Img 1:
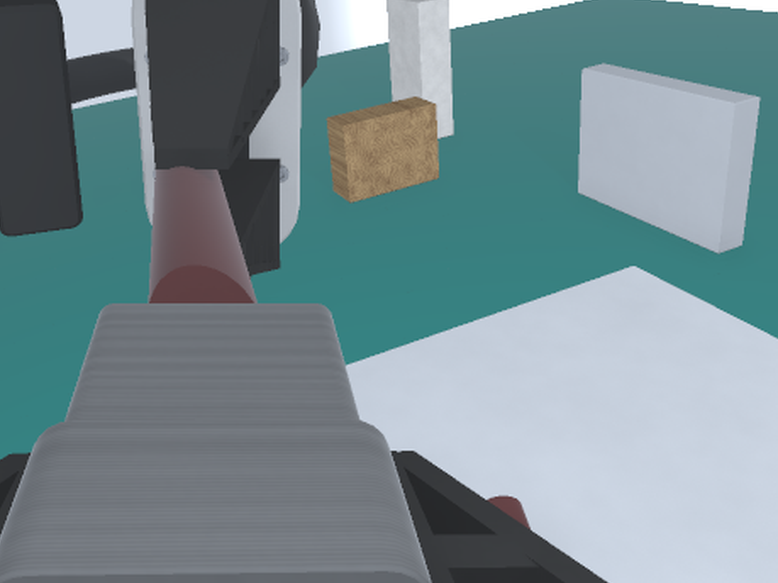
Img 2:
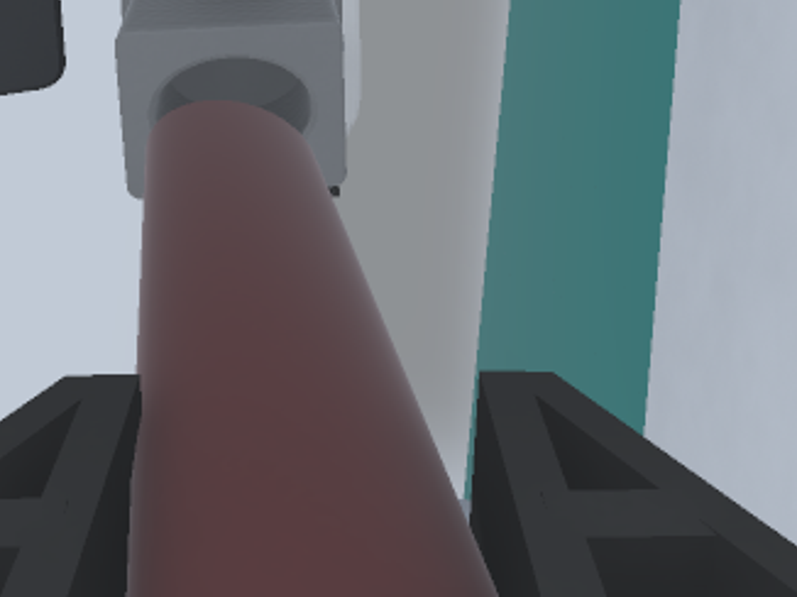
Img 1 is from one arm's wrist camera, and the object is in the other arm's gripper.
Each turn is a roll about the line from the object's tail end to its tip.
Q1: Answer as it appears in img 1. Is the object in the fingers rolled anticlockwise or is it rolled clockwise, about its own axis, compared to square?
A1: anticlockwise
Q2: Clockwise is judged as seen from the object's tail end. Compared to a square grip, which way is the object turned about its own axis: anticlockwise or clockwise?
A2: clockwise
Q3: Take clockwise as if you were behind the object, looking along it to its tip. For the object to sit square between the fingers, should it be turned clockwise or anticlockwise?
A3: anticlockwise
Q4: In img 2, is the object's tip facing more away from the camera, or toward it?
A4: away
